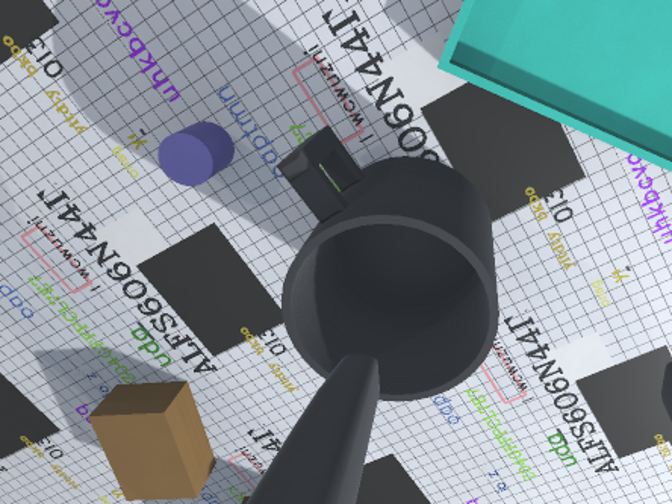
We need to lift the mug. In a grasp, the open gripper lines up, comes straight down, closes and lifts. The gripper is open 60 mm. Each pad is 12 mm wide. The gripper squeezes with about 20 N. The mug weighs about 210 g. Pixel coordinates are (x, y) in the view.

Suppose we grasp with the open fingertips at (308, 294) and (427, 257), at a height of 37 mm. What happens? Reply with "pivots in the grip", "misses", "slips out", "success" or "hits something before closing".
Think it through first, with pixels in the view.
Way in: clear.
The fingers overlap it by 38 mm from their tips.
Width at the pads: 3 mm
Once gripped, the pads press on it head-on.
Weight: about 210 g
Center of mass: (396, 253), 39 mm horizontally from the middle of where it's gripped
The pads can hold that.
Answer: success
